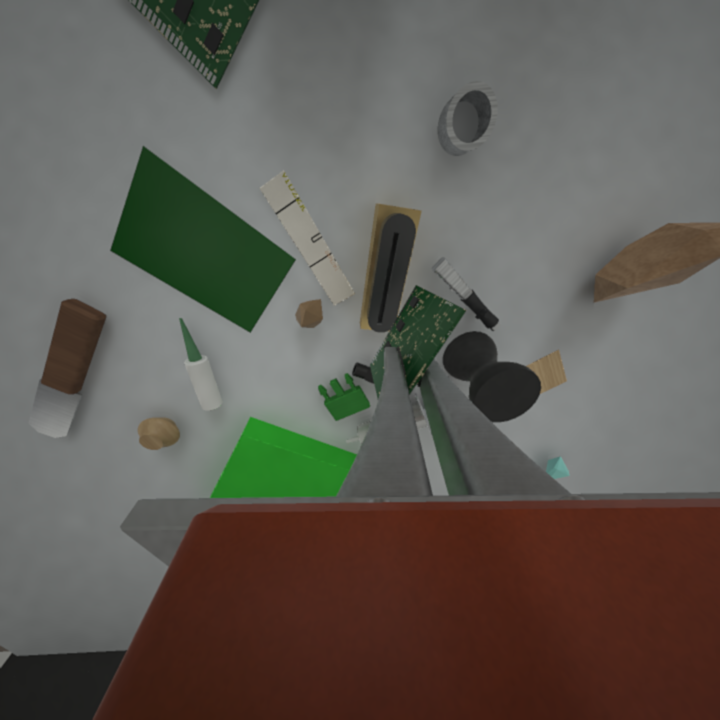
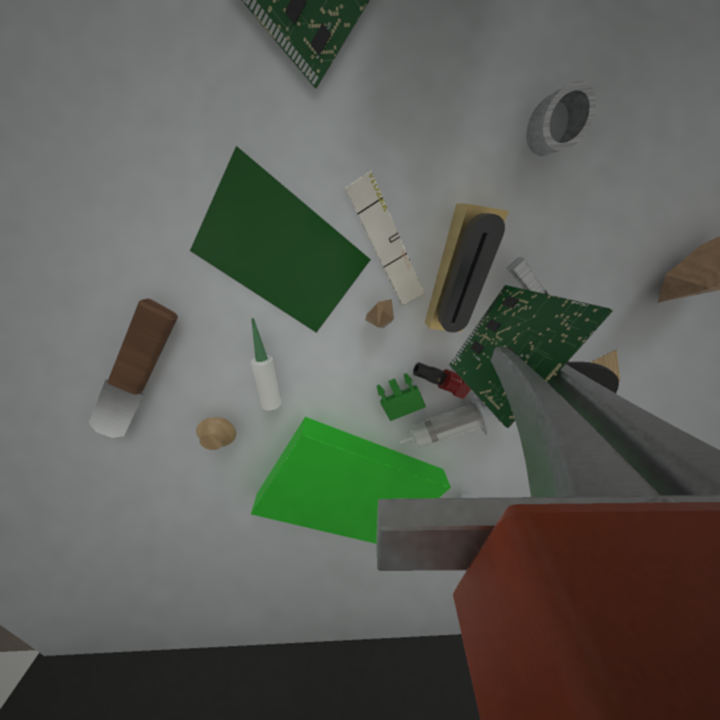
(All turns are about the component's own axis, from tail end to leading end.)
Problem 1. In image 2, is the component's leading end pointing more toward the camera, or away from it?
Away
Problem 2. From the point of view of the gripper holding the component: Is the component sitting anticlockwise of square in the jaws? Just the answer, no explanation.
No
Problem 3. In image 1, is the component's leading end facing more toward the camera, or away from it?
Away
